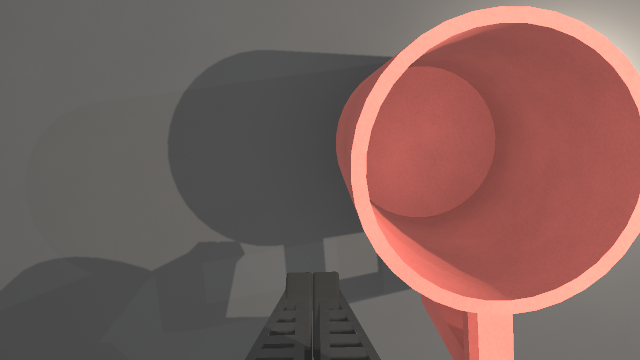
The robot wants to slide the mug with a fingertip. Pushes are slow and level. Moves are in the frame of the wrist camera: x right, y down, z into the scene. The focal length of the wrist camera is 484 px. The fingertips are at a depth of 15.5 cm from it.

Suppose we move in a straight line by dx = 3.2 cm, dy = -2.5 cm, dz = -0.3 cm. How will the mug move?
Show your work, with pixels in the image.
The push goes from [312, 278] to [416, 200].
In the image, it goes mostly right.
The center of mass is at [444, 168]. Projected to the push's height, it's at [457, 174].
The push's line passes through the center of mass.
Pushing right, through the center of mass, slides it with almost no turn.
Answer: It slides along with almost no turn.
